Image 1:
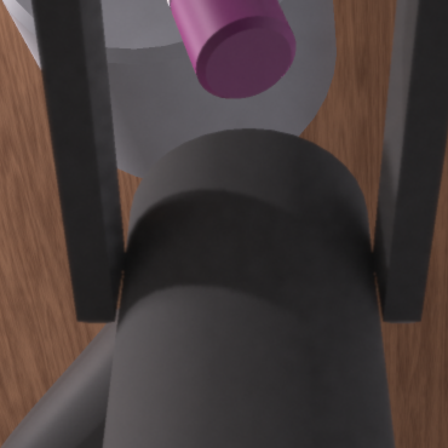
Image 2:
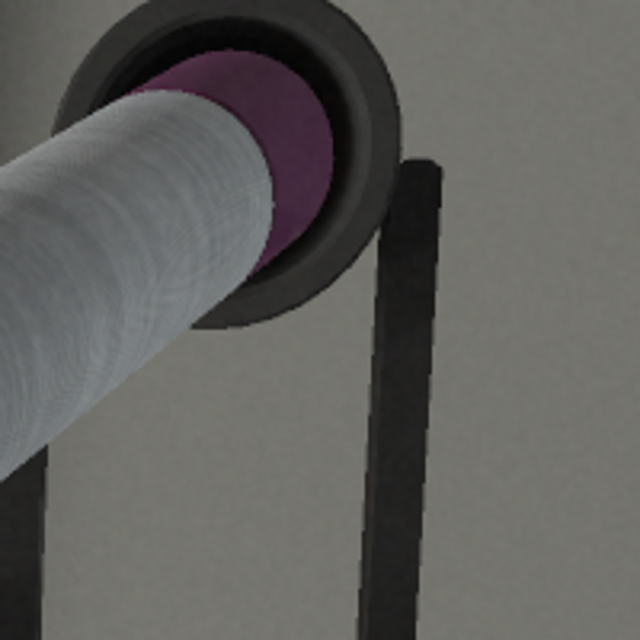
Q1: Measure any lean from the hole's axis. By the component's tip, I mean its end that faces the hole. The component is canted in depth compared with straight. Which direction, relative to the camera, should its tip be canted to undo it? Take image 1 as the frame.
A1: Toward the camera
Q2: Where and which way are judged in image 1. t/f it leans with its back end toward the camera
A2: true
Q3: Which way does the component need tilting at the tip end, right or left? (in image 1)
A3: Left
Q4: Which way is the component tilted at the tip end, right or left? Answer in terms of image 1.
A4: Right
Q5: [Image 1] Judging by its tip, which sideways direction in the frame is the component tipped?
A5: Right
